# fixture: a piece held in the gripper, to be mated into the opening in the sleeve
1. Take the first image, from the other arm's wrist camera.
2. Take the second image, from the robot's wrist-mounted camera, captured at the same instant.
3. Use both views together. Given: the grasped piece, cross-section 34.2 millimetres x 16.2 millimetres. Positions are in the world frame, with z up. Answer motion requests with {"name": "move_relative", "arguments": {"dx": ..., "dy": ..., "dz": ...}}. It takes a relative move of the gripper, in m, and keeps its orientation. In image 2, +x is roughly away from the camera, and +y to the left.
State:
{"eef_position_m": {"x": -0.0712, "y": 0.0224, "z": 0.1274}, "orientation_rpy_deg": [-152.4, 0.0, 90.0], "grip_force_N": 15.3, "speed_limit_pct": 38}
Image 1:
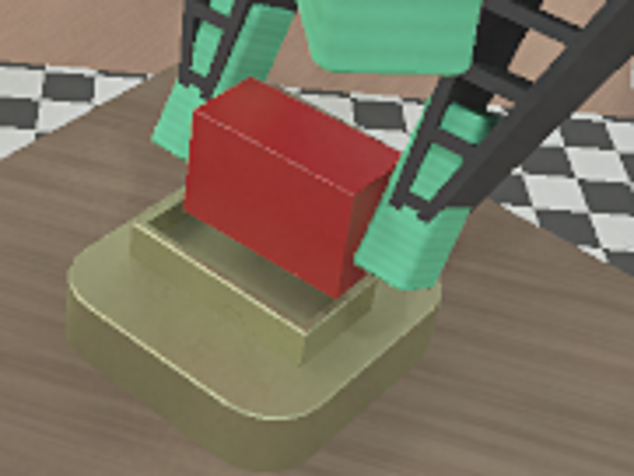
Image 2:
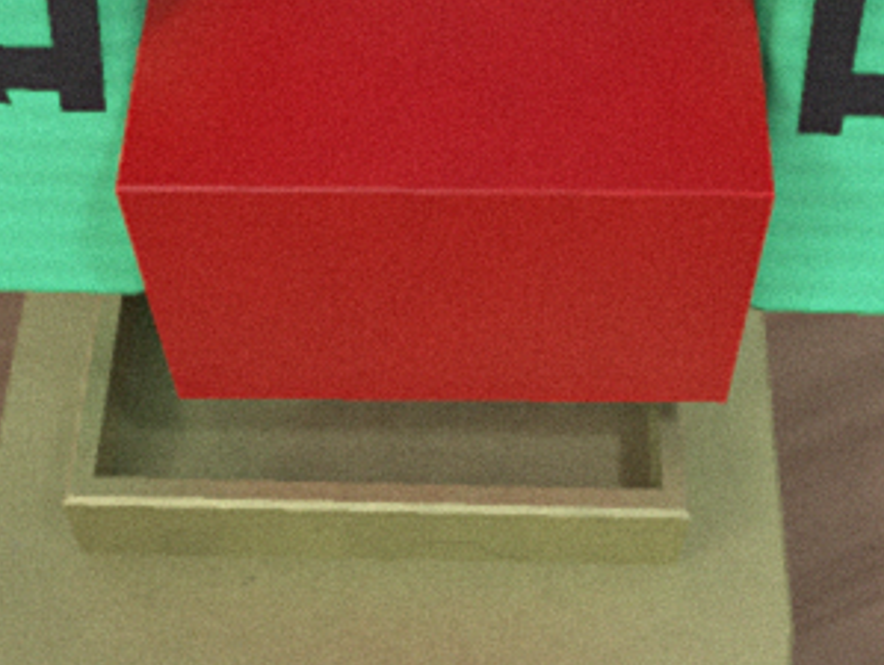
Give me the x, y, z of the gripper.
{"x": -0.0712, "y": 0.0224, "z": 0.1274}

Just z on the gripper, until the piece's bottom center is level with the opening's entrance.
{"name": "move_relative", "arguments": {"dx": 0.0000, "dy": 0.0000, "dz": -0.0053}}

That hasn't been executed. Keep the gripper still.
{"name": "move_relative", "arguments": {"dx": 0.0000, "dy": 0.0000, "dz": 0.0000}}
